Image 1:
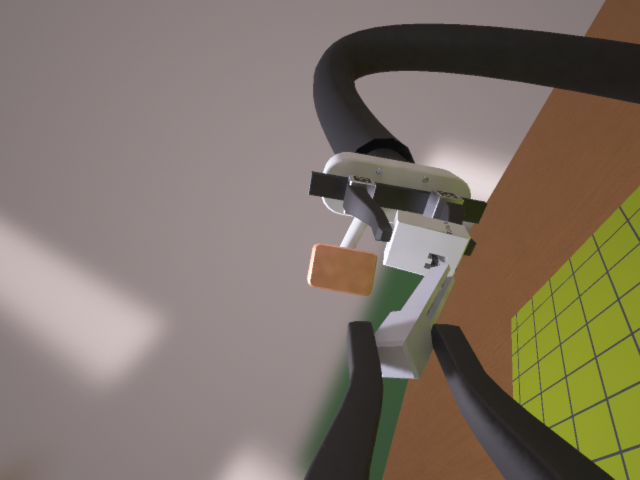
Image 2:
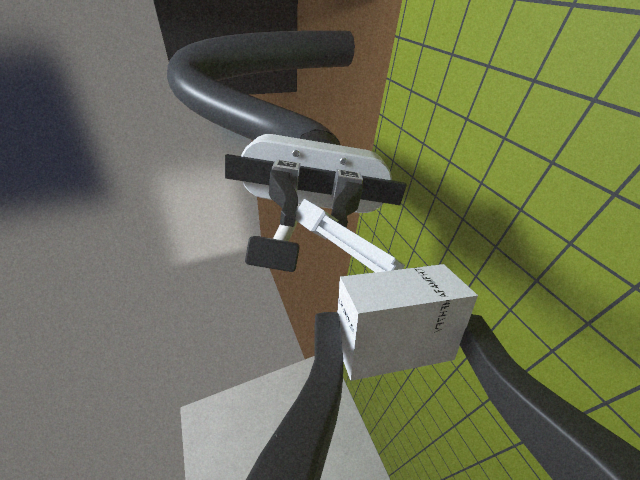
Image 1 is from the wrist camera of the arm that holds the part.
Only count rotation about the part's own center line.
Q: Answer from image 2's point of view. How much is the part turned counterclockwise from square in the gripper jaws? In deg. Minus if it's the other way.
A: -29
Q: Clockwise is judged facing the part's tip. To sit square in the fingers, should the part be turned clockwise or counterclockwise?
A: Counterclockwise
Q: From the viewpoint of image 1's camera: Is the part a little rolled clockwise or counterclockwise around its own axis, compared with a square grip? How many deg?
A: 29 degrees counterclockwise
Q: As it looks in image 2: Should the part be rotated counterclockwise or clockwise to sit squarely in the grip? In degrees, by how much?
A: 29 degrees counterclockwise
